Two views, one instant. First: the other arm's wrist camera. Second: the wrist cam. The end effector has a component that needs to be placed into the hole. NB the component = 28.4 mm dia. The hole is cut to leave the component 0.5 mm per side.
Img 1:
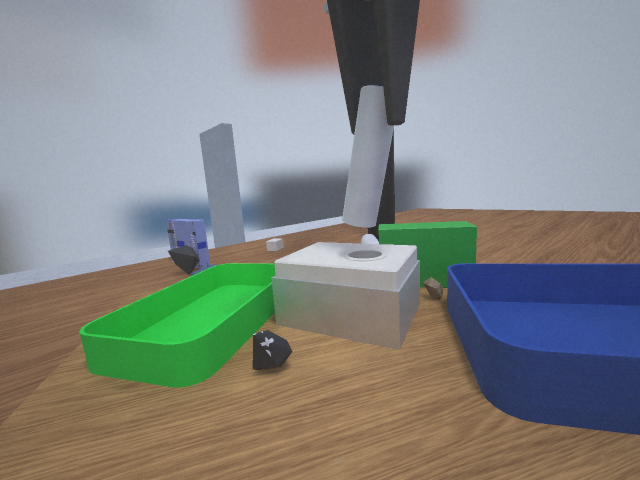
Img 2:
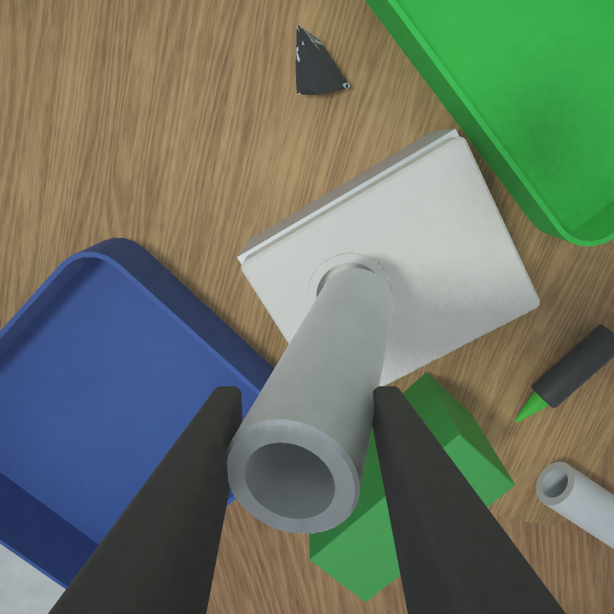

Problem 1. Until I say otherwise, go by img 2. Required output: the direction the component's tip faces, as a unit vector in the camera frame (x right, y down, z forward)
[0.22, -0.36, 0.90]
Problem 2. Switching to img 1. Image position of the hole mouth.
x=364, y=254
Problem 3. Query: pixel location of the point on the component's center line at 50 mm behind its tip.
x=368, y=160
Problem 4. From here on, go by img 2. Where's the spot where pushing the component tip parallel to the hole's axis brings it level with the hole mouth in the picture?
x=350, y=284
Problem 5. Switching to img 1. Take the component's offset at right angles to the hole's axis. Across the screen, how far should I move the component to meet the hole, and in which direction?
3.9 mm to the right
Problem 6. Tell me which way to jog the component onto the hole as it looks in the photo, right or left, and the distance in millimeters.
Right, 3.9 millimeters
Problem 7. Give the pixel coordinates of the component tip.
x=358, y=222
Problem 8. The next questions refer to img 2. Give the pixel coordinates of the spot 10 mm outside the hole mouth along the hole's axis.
x=351, y=301
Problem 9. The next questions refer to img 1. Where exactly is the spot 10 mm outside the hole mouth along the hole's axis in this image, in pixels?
x=364, y=242
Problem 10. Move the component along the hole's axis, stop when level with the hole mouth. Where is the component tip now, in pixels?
x=360, y=255
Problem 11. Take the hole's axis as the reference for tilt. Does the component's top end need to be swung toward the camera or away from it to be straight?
The top end needs to be swung away from the camera.
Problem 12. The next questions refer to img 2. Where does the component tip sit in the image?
x=356, y=303
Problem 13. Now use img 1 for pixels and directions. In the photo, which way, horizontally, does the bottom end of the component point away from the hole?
Left
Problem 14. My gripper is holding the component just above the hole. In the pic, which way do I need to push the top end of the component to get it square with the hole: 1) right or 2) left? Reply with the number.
2
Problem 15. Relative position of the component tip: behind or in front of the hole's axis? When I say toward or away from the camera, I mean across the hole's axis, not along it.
in front
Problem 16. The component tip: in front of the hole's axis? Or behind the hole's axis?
in front
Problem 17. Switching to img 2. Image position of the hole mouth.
x=349, y=295
